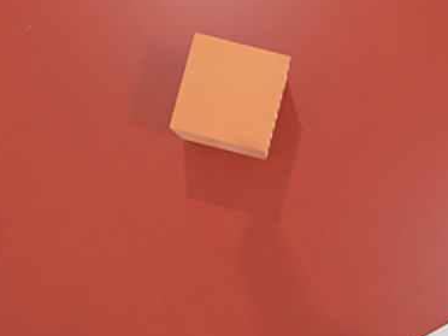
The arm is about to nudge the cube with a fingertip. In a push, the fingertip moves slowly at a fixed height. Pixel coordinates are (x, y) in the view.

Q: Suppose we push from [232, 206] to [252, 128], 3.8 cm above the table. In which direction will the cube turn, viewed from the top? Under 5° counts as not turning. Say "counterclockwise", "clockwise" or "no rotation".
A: counterclockwise
